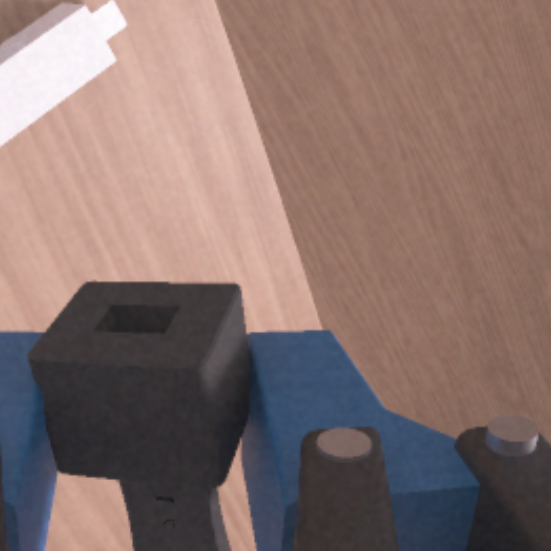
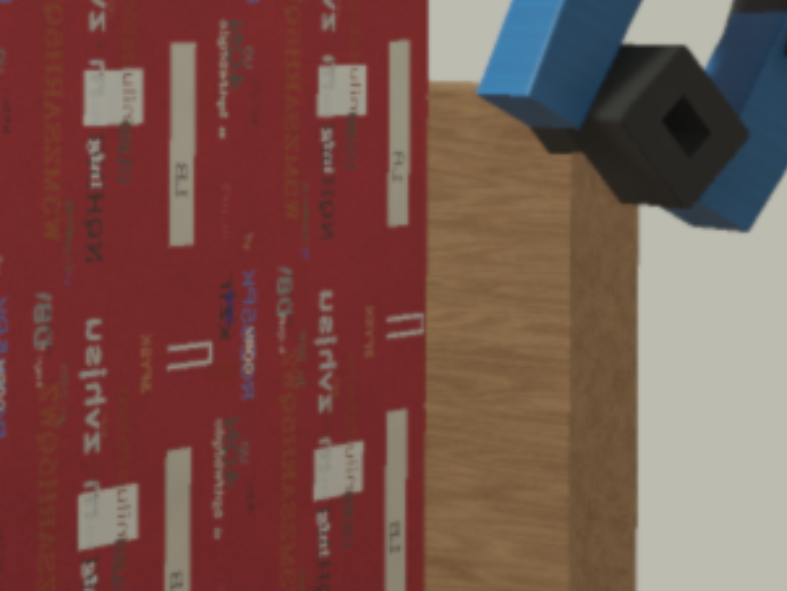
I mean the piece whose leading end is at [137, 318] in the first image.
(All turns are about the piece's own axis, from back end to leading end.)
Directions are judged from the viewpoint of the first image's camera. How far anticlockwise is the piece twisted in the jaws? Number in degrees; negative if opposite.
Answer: -18
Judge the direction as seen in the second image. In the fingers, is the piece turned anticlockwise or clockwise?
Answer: Clockwise
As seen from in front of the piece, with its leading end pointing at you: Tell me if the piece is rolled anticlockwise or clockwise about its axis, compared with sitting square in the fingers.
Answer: Clockwise
